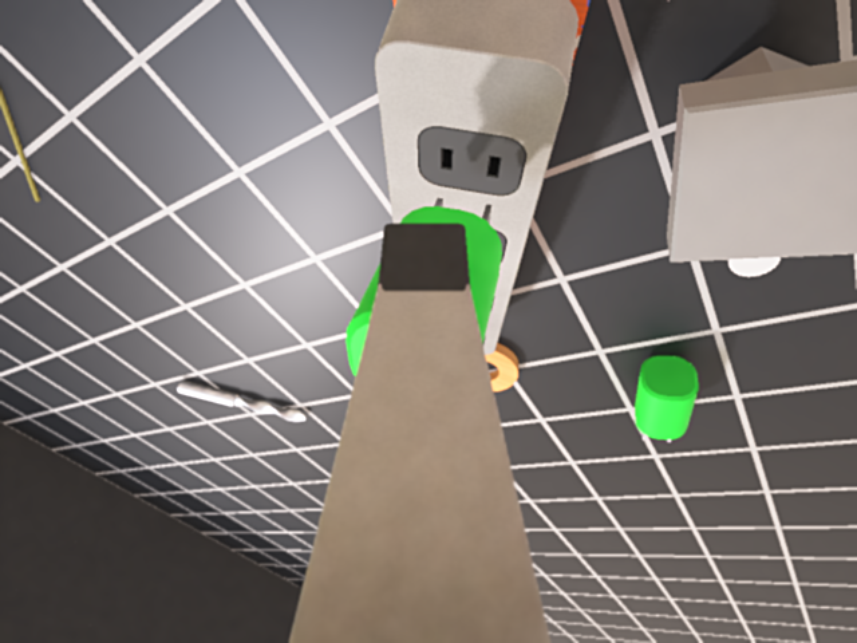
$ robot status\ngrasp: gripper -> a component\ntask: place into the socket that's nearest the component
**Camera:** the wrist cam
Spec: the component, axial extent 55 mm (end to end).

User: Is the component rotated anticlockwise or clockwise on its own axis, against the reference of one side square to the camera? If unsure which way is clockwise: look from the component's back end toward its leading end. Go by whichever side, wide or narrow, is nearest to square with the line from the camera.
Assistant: Anticlockwise
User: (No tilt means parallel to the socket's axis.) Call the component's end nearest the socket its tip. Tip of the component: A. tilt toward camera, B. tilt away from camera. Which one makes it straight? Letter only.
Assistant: A
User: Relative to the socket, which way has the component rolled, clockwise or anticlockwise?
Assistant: Anticlockwise
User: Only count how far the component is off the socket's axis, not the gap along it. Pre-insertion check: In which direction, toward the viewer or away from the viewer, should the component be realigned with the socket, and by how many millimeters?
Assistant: Toward the viewer, 3 mm
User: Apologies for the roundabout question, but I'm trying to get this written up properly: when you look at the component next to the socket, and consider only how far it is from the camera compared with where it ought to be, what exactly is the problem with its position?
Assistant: It's too far from the camera
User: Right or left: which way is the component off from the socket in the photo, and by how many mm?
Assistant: Right, 1 mm
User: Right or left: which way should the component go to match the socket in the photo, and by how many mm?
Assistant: Left, 1 mm
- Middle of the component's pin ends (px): [464, 210]
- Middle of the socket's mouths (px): [470, 163]
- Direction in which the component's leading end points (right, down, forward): [0.24, -0.69, 0.69]
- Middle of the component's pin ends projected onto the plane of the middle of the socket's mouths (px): [472, 172]
